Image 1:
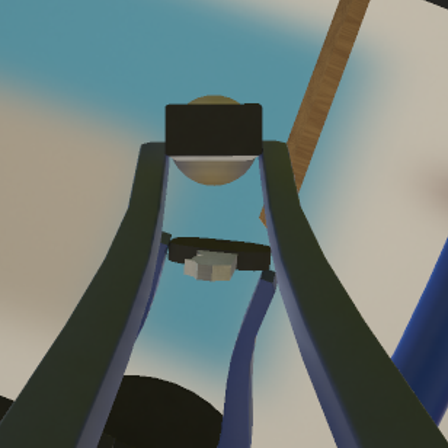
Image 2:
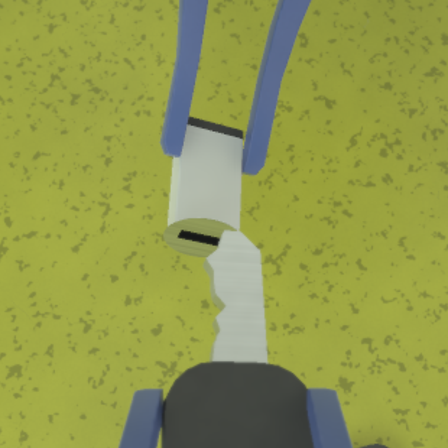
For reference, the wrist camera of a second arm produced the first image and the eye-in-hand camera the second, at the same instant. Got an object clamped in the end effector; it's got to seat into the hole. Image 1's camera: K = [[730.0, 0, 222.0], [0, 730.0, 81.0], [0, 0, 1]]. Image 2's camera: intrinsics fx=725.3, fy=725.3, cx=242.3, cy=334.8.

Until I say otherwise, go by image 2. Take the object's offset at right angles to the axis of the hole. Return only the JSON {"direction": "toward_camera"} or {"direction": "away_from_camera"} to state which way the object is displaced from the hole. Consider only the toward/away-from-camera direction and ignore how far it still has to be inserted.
{"direction": "toward_camera"}

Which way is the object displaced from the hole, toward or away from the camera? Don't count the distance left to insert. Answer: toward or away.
toward

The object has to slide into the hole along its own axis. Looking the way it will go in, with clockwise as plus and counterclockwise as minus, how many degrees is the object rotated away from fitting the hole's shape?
-6°

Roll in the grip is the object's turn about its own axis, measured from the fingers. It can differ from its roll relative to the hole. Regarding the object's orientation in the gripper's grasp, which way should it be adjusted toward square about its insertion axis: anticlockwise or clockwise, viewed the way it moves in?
Anticlockwise

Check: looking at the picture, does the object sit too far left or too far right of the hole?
Too far right

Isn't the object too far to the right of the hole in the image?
Yes

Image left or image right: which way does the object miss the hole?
Image right

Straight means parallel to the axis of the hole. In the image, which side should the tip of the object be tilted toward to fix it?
Right

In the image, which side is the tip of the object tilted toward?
Left

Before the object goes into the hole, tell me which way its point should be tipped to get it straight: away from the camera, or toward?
Away

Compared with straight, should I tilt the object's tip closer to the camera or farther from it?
Farther from the camera.
